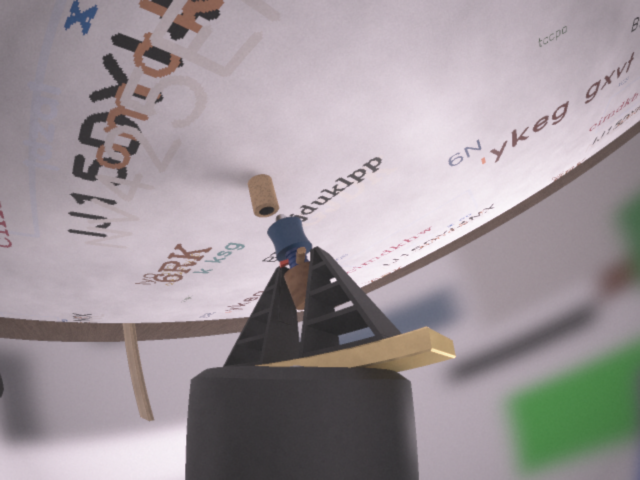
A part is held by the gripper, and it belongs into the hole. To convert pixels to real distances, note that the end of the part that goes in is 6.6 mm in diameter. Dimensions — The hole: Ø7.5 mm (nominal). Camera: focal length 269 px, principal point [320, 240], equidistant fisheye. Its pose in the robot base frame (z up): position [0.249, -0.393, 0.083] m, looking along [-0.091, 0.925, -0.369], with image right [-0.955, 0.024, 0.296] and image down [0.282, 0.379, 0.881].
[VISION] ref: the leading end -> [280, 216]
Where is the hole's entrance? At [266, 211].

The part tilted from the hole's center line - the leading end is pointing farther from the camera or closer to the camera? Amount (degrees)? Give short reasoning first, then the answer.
If it were straight, the part would be seen about 61° from end-on
It's seen about 57° from end-on
Its tail end leans 61 - 57 = 4° closer to the camera, so its leading end points farther from the camera
Answer: farther, 4°

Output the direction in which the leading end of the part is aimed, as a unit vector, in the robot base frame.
[0.09, 0.08, -0.99]

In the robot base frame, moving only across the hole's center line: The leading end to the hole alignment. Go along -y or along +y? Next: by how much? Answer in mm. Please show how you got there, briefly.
Move right ≈ -5.6 mm, along [-1.00, 0.05, 0.00]
Move farther from the camera ≈ -4.5 mm, along [0.05, 1.00, 0.00]
y: -5.6 × 0.05 + -4.5 × 1.0 = -4.8 mm
Answer: -y, 4.8 mm

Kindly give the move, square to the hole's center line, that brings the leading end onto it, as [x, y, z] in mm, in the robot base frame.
[5.3, -4.8, 0.0]

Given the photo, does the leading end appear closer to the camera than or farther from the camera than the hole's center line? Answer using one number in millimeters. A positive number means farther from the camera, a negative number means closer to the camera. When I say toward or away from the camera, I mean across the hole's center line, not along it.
+4.5

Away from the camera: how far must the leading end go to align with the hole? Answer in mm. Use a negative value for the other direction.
-4.5

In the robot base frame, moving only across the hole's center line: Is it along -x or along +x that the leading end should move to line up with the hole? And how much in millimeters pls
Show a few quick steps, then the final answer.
Move right ≈ -5.6 mm, along [-1.00, 0.05, 0.00]
Move farther from the camera ≈ -4.5 mm, along [0.05, 1.00, 0.00]
x: -5.6 × -1.0 + -4.5 × 0.05 = 5.4 mm
Answer: +x, 5.4 mm

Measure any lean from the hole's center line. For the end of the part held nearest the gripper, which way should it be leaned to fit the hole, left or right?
left

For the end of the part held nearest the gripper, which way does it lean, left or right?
right

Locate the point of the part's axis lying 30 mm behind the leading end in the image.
[301, 270]

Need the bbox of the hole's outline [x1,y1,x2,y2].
[258, 206, 274, 215]

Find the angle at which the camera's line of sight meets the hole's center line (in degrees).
59°

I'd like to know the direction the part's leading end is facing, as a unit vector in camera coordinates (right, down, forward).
[-0.38, -0.82, 0.43]

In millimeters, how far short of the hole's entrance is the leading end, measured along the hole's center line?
2.3 mm

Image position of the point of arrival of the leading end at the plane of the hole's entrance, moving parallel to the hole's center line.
[279, 212]

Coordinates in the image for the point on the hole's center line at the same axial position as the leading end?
[267, 215]

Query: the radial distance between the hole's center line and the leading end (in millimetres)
7.2 mm
